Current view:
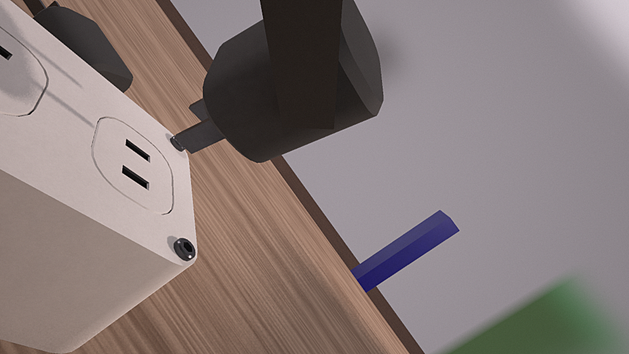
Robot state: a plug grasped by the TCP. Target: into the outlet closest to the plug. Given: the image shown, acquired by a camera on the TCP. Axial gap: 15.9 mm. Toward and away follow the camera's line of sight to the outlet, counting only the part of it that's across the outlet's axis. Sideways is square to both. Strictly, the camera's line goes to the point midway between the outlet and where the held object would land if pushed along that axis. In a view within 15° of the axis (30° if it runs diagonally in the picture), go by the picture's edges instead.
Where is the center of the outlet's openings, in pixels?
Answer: (137, 163)
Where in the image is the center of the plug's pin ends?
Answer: (189, 129)
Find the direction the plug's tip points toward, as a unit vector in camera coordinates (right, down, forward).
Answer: [-0.86, 0.31, 0.41]
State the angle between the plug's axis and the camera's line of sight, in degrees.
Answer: 52°
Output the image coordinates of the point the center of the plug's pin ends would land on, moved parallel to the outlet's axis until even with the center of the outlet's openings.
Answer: (146, 163)
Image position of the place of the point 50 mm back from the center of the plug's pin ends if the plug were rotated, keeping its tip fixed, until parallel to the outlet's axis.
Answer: (338, 10)
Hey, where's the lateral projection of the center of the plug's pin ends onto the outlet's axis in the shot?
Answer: (181, 127)
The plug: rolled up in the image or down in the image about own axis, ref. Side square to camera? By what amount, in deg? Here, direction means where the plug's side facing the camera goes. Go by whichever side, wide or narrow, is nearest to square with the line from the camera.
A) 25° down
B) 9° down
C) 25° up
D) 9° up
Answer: A
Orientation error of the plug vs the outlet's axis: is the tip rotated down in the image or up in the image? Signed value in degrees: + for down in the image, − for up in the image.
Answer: -9
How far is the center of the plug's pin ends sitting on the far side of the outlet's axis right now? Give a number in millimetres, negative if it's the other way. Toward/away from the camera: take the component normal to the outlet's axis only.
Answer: 4
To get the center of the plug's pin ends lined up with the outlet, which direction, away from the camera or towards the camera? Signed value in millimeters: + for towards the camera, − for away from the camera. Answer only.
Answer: 4
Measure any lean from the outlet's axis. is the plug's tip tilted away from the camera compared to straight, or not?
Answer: yes
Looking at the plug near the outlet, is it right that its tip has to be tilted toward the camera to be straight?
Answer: Yes
